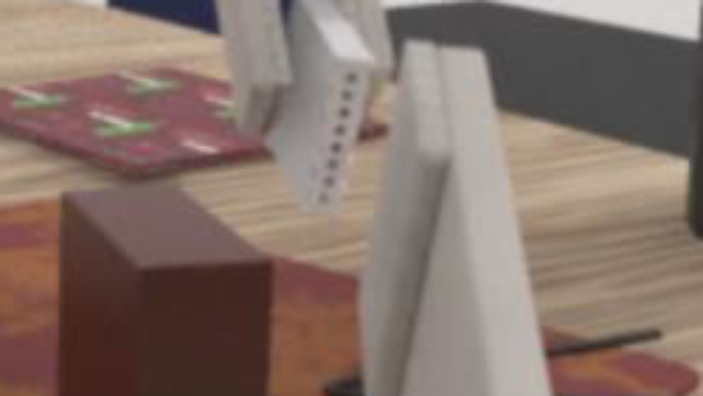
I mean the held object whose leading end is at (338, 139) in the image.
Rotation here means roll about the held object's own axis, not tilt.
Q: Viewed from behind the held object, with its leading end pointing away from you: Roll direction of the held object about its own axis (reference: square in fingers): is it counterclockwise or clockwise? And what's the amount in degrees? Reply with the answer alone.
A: Counterclockwise, 14°

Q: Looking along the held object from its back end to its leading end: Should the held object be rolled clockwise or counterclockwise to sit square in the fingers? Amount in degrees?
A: Clockwise, 14°

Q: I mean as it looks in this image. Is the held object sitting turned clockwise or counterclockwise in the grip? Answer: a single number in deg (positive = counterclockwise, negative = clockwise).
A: -14
